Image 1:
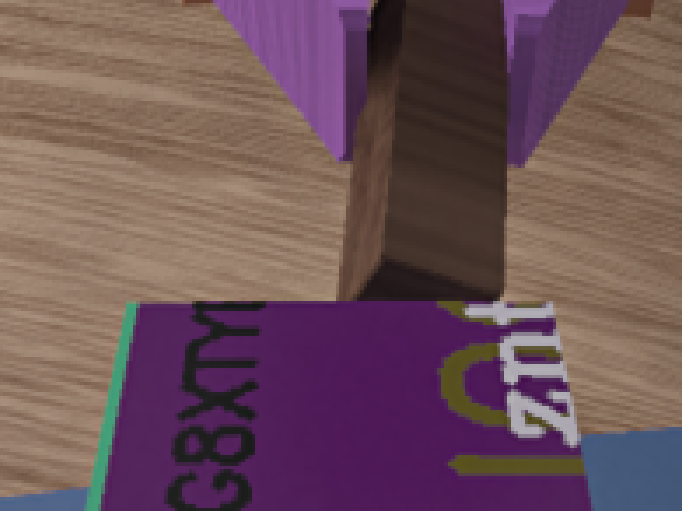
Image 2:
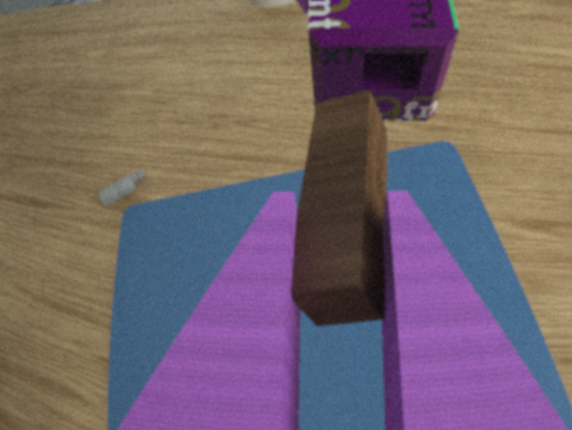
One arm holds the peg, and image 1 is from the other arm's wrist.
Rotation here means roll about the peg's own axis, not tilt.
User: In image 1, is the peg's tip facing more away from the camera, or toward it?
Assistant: Toward
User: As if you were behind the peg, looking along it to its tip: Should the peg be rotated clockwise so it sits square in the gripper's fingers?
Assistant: Yes
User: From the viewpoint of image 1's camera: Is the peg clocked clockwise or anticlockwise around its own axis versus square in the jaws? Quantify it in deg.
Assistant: 21 degrees clockwise
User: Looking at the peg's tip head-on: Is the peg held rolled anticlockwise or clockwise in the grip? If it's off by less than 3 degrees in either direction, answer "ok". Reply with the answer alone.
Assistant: Clockwise
